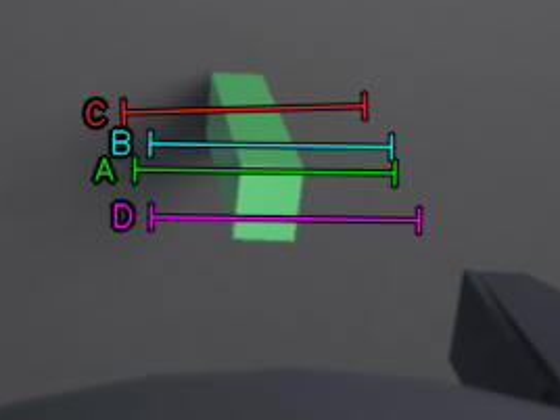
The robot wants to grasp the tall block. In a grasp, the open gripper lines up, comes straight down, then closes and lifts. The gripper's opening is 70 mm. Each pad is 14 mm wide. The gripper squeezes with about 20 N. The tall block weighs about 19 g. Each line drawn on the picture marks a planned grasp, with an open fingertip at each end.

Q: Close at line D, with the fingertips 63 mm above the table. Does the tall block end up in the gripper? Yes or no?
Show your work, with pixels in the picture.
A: Open fingertips: [151, 217] and [418, 220]
Way in: clear.
Between the pads: nothing. They close 3 mm short of it.
Answer: No
